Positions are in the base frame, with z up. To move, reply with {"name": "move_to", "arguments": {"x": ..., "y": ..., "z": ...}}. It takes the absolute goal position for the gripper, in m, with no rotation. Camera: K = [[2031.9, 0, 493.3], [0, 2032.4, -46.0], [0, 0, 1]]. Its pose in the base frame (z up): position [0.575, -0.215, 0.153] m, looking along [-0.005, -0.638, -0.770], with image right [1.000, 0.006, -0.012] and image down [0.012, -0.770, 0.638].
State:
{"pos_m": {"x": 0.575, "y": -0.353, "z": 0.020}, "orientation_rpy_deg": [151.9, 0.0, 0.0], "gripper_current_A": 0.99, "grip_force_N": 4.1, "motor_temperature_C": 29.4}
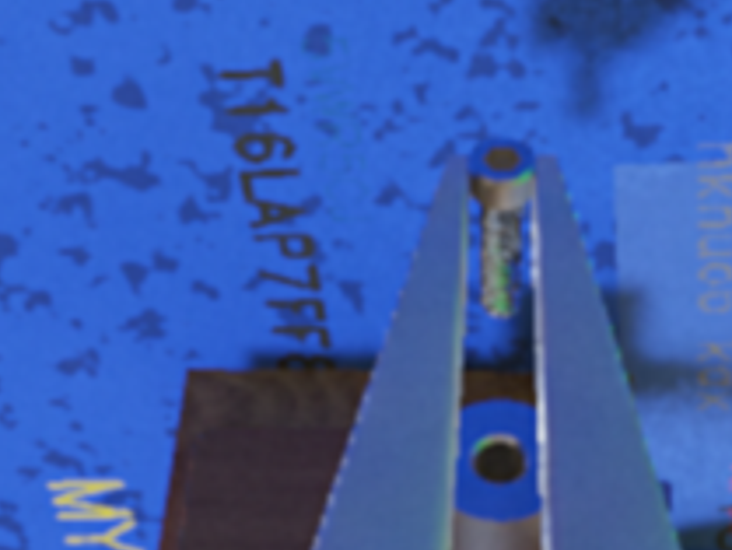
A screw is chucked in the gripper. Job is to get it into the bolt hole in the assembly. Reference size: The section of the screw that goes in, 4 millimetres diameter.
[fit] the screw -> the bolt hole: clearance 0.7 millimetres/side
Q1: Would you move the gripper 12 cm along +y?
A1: {"name": "move_to", "arguments": {"x": 0.575, "y": -0.233, "z": 0.020}}
